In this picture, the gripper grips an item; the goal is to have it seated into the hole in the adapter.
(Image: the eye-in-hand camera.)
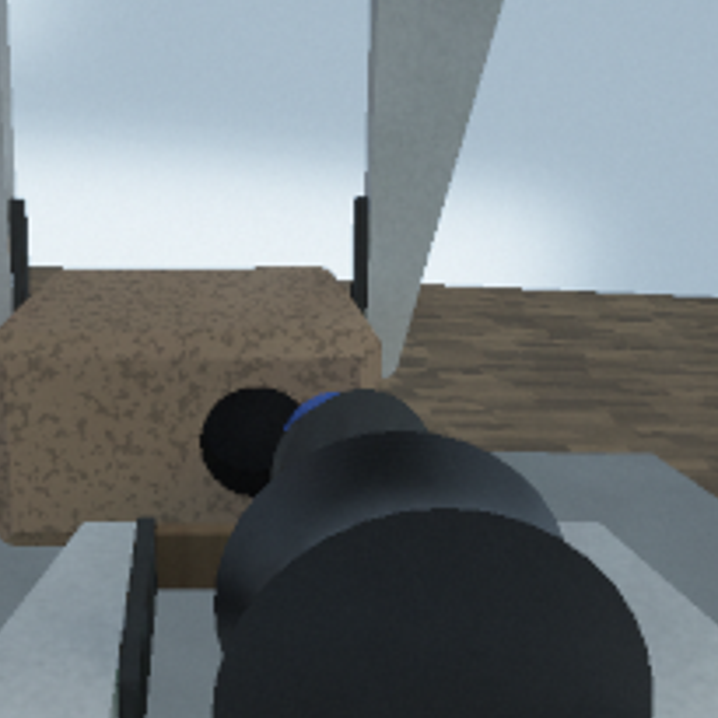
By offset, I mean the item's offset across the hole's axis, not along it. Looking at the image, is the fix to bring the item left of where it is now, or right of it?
The fix is to bring it left.
